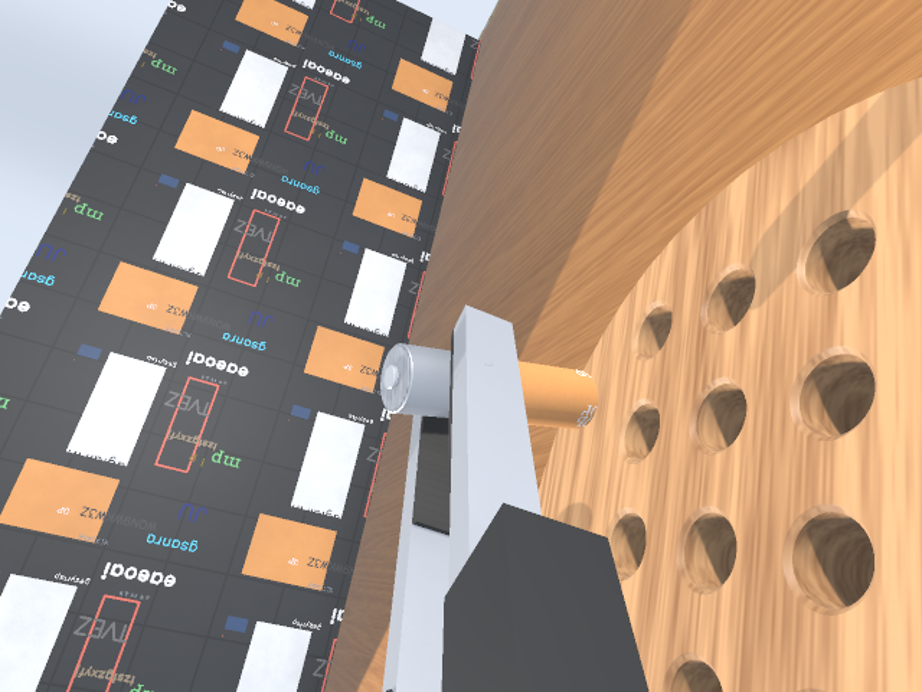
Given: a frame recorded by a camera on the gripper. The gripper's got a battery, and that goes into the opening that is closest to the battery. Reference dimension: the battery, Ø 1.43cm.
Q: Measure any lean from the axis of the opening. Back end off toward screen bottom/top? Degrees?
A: Toward screen bottom, 9°
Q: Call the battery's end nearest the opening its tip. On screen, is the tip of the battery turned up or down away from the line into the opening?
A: up
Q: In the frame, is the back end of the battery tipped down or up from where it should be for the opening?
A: down
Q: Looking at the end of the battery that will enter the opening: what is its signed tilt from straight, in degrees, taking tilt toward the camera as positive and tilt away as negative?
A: -16°
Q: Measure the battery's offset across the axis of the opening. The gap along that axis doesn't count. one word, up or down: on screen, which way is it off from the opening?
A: up
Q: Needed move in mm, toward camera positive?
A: -3.4 mm
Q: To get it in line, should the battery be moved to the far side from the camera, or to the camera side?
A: To the far side from the camera, 3.4 mm.
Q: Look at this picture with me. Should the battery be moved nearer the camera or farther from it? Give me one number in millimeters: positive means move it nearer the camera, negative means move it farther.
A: -3.4 mm
